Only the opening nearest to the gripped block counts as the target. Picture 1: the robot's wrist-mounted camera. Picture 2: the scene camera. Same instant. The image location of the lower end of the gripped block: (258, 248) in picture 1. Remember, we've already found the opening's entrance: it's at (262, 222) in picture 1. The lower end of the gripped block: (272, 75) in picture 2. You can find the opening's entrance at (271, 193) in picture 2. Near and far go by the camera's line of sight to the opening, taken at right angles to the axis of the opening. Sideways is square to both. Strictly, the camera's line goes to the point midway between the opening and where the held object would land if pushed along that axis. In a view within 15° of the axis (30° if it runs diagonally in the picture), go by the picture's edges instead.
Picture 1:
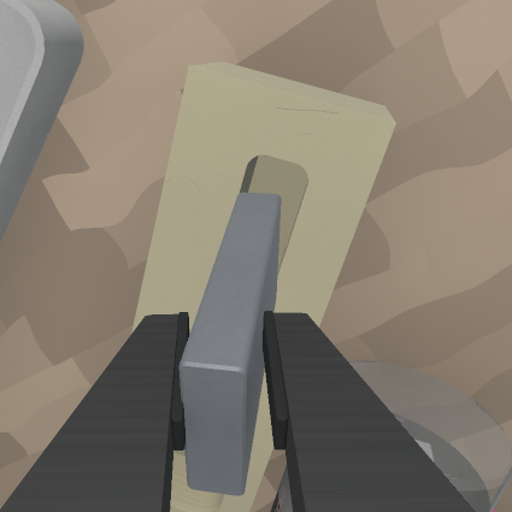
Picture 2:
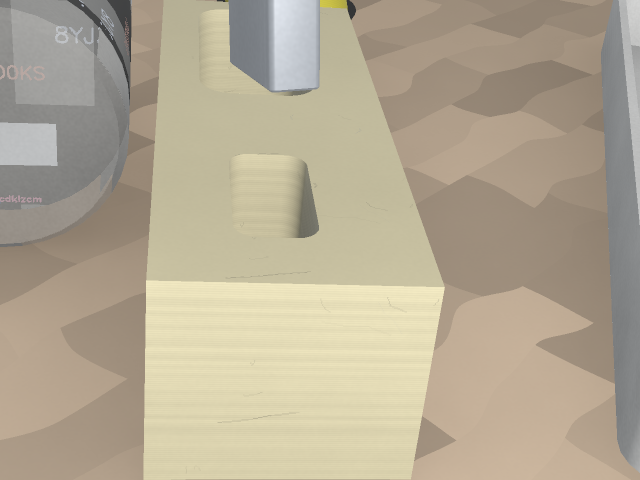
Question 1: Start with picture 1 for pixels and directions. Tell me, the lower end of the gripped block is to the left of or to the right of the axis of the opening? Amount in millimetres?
1.4 mm right
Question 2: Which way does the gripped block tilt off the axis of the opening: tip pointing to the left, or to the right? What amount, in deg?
5° left
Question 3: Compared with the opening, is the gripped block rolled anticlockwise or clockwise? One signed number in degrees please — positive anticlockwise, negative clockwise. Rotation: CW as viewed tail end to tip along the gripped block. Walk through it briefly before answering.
Across its tip, its midline runs from (237, 246) to (278, 249)
Matched to the opening, that would run from (237, 242) to (278, 253)
So it's rolled about 13° anticlockwise
Final answer: 13
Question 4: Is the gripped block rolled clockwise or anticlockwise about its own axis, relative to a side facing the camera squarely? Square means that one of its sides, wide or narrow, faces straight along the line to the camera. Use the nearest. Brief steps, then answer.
Across its tip, its midline runs from (237, 246) to (278, 249)
Square to the camera, that would run from (237, 243) to (278, 252)
So it's rolled about 10° anticlockwise
Final answer: Anticlockwise
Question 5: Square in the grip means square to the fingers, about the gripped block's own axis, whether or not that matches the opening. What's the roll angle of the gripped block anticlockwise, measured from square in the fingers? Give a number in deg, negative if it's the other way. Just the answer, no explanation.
0
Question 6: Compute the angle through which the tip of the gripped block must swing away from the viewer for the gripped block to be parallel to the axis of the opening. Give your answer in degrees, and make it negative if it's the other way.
10
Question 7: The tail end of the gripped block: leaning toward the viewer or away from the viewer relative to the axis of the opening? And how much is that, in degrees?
10° away
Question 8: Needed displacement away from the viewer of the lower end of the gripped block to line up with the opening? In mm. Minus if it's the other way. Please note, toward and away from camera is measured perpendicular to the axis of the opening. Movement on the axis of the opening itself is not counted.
1.6
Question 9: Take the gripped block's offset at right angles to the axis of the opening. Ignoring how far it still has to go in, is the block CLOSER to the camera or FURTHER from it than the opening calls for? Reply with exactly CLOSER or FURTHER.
CLOSER
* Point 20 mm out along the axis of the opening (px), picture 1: (251, 247)
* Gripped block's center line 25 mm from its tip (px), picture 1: (241, 318)
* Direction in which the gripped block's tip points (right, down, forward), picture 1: [0.20, -0.57, 0.80]
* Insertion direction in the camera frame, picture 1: [0.23, -0.39, 0.89]
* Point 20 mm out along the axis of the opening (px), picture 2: (279, 91)
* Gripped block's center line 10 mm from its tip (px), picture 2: (272, 16)
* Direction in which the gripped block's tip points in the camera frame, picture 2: [0.00, 0.94, 0.35]
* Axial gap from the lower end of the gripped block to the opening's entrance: 23.4 mm
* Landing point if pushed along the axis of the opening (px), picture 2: (263, 196)
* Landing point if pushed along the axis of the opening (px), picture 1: (270, 218)
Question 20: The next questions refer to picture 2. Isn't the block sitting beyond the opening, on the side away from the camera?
No
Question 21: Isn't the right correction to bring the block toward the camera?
No
